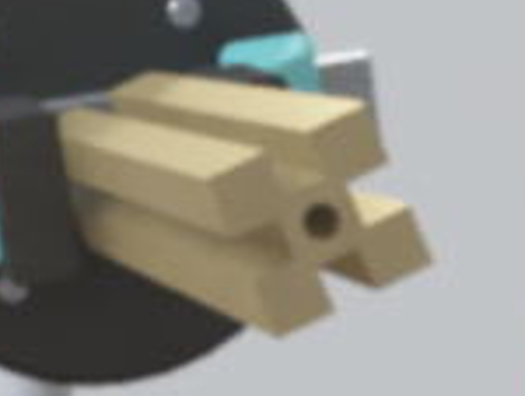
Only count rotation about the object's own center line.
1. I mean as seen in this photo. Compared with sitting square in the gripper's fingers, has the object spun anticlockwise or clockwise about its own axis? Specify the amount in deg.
Anticlockwise, 16°

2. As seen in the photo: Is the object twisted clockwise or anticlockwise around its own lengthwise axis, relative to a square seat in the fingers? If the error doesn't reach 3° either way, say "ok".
Anticlockwise

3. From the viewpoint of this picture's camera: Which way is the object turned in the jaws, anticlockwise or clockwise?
Anticlockwise

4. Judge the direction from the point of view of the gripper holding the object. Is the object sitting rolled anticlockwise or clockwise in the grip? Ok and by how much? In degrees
Clockwise, 16°
